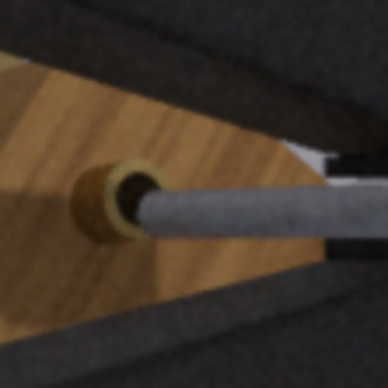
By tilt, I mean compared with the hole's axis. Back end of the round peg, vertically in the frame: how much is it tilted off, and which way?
6°, down

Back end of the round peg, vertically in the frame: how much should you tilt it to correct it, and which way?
6°, up

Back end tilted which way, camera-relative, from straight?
Away from the camera.

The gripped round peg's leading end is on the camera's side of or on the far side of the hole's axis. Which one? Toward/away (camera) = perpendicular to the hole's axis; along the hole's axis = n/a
Camera's side

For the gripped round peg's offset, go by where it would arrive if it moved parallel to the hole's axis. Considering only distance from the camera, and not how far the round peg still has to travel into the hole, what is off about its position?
It is too close to the camera

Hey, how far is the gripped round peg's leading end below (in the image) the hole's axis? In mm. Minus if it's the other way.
1.8

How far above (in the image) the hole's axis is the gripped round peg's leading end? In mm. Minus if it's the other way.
-1.8

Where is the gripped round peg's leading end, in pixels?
x=154, y=214

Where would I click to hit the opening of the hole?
x=139, y=199

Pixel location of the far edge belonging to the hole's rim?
x=163, y=195

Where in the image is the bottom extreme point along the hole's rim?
x=145, y=226

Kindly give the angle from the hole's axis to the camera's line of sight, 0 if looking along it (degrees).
32

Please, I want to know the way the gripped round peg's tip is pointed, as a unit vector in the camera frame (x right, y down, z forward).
[-0.80, 0.00, 0.60]

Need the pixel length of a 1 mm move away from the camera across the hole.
8.4

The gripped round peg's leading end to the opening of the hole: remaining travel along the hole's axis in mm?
8.4 mm

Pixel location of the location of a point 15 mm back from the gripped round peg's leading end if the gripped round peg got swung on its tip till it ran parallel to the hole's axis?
x=245, y=199

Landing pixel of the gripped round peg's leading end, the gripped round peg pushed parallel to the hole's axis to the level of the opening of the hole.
x=109, y=222
